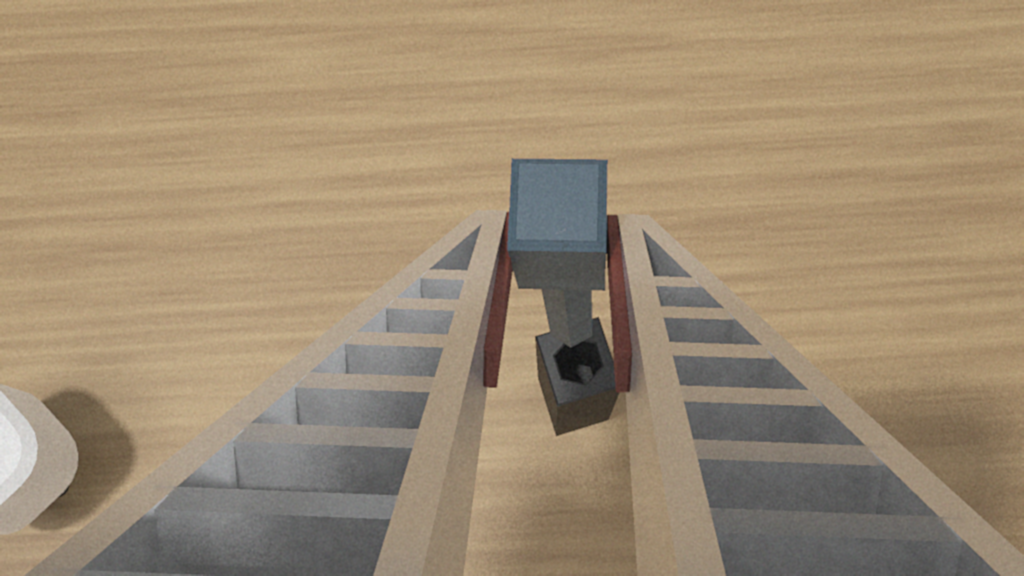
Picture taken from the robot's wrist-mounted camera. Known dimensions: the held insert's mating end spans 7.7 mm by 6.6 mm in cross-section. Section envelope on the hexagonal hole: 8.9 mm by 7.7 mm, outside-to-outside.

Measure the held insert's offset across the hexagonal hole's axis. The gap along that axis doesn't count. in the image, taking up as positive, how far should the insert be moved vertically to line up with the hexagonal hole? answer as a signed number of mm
-1.3 mm
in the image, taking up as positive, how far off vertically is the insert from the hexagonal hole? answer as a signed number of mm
+1.3 mm
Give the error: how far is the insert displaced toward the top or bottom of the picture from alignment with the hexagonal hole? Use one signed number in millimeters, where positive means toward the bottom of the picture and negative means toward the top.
-1.3 mm
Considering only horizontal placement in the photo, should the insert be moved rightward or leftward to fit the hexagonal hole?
It should be moved rightward.
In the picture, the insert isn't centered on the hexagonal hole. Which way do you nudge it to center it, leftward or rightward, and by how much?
Rightward, 1.7 mm
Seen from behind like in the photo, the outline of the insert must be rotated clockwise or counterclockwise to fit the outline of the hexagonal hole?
counterclockwise
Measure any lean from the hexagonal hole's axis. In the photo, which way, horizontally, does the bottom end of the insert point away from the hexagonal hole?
Right
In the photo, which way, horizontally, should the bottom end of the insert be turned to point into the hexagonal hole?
Left
